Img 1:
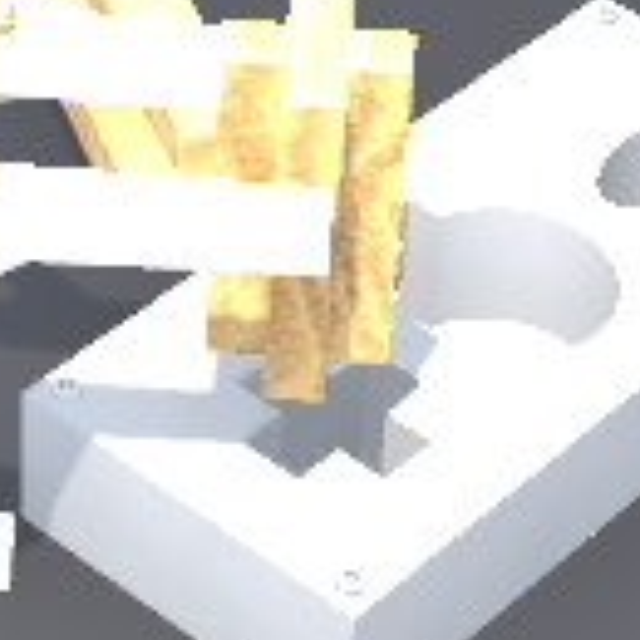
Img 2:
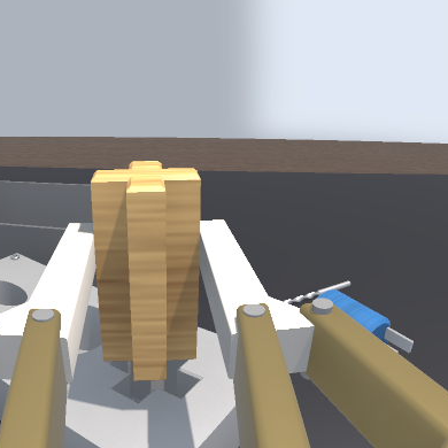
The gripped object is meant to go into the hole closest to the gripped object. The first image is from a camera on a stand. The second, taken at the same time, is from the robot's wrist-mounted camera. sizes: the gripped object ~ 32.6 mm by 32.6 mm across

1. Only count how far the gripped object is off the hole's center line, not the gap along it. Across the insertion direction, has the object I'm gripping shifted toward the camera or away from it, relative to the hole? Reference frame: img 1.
It has shifted away from the camera.
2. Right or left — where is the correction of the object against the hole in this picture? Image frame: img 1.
Right
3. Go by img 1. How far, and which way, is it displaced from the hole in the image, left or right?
7.7 mm left
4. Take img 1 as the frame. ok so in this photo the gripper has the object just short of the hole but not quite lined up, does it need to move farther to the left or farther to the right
farther to the right
